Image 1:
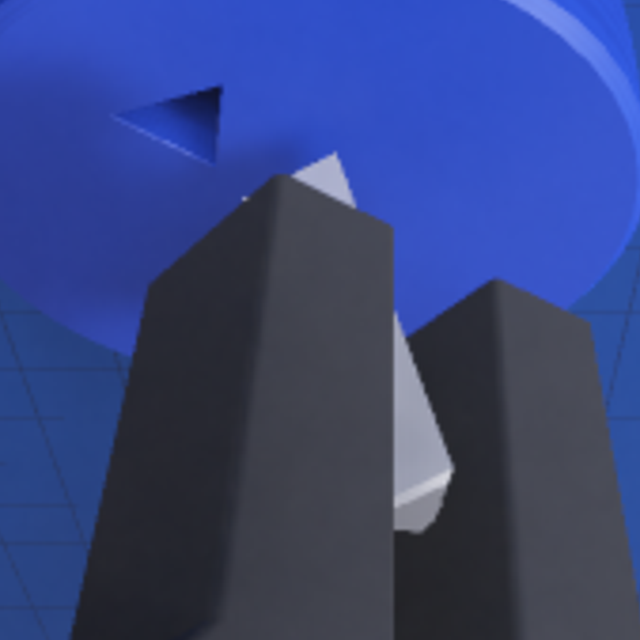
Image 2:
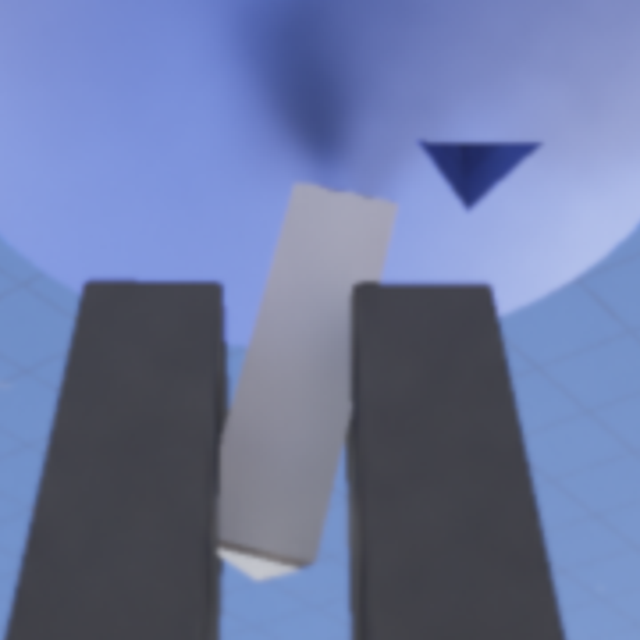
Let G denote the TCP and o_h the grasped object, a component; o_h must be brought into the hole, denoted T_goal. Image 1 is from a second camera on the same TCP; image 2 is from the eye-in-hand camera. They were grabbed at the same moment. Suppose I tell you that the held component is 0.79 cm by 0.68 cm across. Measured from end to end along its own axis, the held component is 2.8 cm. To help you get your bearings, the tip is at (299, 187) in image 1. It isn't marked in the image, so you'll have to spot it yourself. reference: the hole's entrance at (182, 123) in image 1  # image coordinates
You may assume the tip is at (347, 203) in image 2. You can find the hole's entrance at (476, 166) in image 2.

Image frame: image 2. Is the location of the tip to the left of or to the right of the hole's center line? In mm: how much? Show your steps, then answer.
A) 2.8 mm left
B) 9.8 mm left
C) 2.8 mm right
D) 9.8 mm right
Tip at (347, 203), hole at (476, 166)
Gap along the axis ≈ 2.3 mm
Pushed straight in, it lands at (346, 180)
Its miss has a component of 130.5 px left
Scale that way ≈ 13.25 px/mm
Offset = 130.5 / 13.25 = 9.8 mm
=> B

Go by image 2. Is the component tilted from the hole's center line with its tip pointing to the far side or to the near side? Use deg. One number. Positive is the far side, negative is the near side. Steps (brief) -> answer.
If it were straight, the component would be seen about 50° from end-on
It's seen about 60° from end-on
Its back end leans 60 - 50 = 10° to the far side, so its tip points to the near side
=> -10

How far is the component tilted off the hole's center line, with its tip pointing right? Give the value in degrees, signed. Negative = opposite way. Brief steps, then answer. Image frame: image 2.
Tip at (347, 203)
20 mm back along its center line: (283, 453)
If it were straight, that would be at (354, 438)
The difference has a component of 76.0 px left
At about 15.09 px/mm, that's 76.0 / 15.09 = 5.0 mm
Its back end leans asin(5.0 / 20) = 14° that way, so its tip points right
=> 14
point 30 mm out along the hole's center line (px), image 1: (131, 497)
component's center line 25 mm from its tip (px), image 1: (398, 477)
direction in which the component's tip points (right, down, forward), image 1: [-0.29, -0.70, 0.65]
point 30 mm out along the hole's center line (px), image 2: (521, 538)
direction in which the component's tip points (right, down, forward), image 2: [0.24, -0.82, 0.52]
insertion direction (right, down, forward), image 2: [0.01, -0.73, 0.68]
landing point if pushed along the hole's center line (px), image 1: (301, 164)
